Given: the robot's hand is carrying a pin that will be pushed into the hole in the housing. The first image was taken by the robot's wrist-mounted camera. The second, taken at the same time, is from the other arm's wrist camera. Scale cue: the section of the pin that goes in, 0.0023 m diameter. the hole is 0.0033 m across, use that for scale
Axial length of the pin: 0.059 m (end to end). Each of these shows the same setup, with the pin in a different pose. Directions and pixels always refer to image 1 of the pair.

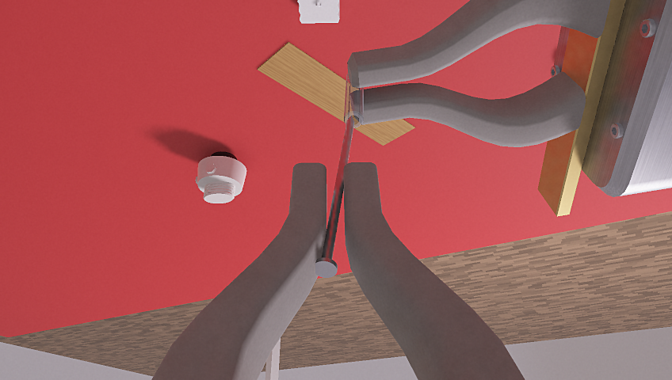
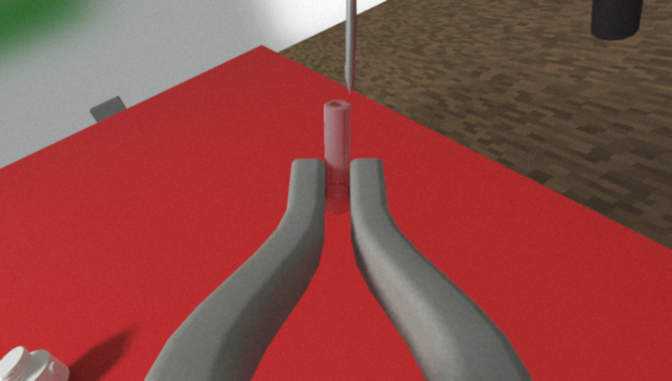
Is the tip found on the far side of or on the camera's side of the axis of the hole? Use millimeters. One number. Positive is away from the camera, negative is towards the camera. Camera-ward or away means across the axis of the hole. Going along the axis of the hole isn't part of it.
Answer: -3
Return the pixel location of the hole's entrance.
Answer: [353, 120]
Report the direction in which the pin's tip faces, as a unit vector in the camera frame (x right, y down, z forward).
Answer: [0.11, -0.64, 0.76]
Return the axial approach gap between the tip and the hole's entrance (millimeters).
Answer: 2

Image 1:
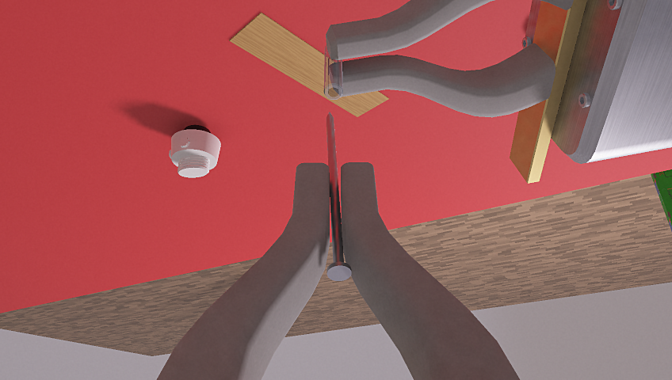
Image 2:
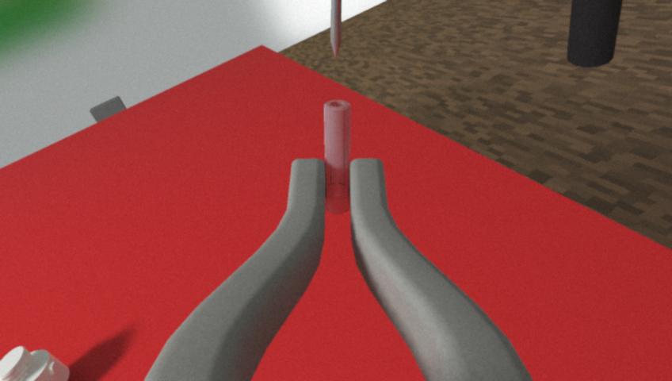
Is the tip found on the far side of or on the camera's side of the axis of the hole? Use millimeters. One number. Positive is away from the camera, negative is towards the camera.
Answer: 0
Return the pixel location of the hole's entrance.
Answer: [333, 92]
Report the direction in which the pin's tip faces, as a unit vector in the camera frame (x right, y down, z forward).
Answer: [-0.04, -0.67, 0.74]
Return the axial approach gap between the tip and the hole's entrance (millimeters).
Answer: 10

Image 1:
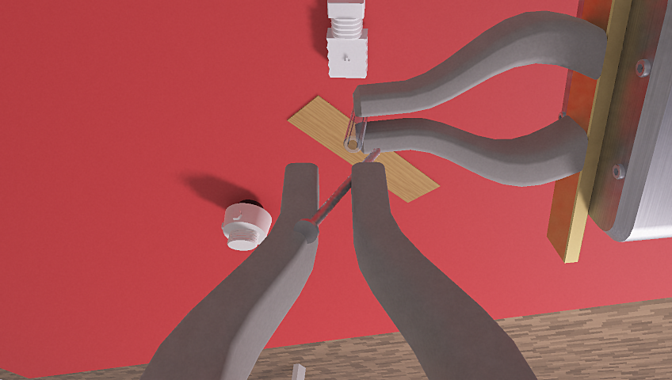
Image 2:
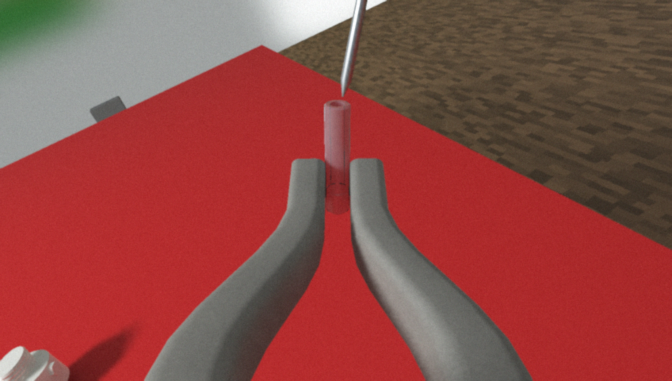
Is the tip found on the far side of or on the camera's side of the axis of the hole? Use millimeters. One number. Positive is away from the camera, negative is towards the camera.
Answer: -3
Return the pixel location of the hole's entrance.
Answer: [352, 144]
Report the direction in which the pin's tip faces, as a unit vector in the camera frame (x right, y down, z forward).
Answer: [0.32, -0.35, 0.88]
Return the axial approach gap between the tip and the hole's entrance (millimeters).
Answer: 5

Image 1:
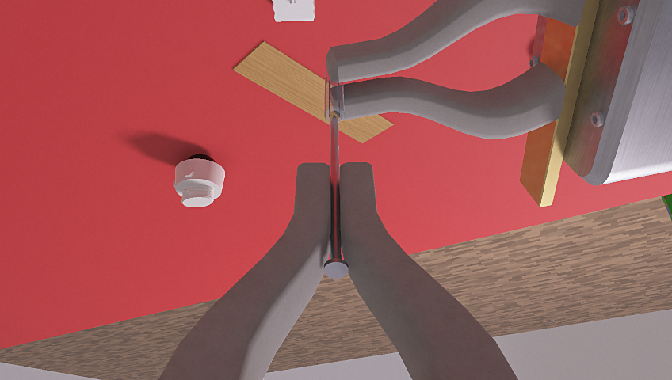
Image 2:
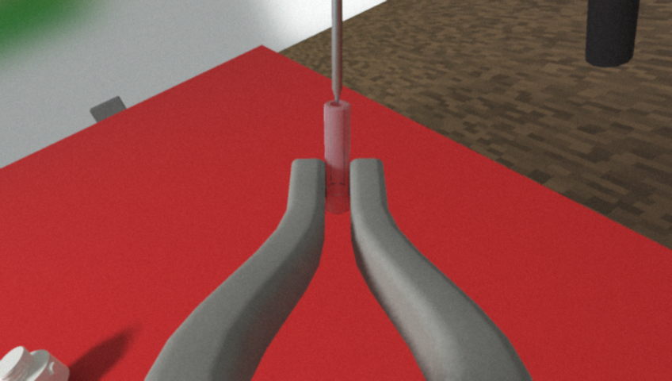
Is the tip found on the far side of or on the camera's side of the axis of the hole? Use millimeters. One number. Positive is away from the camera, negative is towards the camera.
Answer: 0
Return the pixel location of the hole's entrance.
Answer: [334, 115]
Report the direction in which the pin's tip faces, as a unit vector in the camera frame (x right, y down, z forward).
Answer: [-0.01, -0.64, 0.77]
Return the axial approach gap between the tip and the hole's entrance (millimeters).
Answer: 0

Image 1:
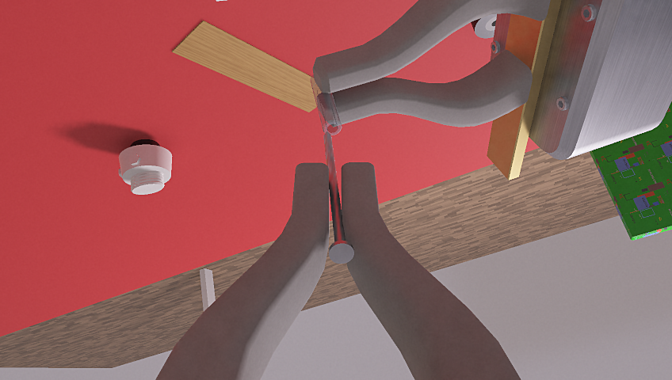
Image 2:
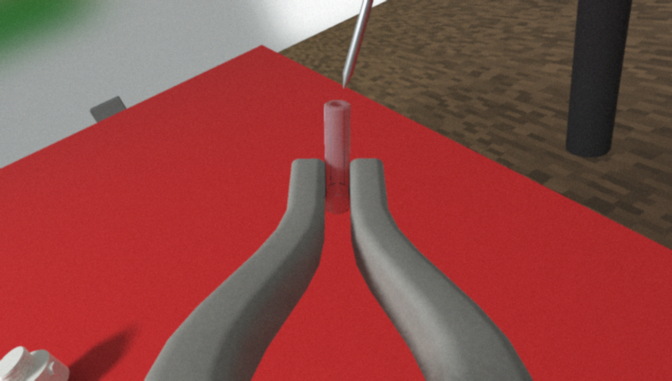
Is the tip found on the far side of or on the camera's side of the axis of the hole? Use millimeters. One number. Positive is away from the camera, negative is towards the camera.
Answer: -2
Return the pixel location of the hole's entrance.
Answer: [332, 128]
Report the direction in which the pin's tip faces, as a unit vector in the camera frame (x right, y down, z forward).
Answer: [-0.06, -0.50, 0.86]
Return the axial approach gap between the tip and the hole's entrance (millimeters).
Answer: 3
